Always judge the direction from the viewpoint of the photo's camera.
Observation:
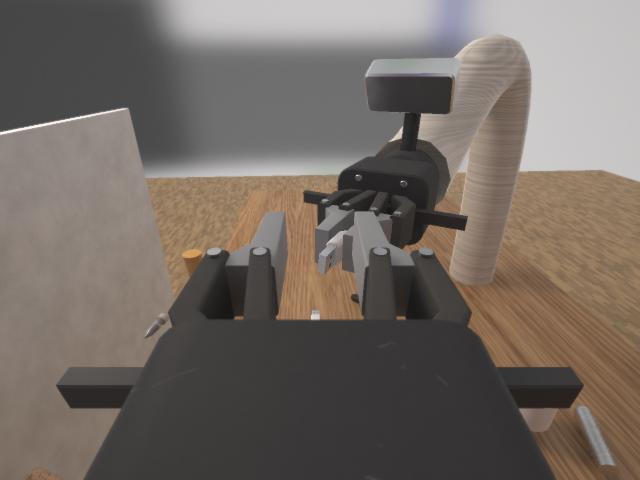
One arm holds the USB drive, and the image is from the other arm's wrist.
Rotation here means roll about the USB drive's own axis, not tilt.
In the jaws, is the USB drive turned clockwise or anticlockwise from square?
clockwise
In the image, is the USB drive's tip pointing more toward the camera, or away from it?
toward
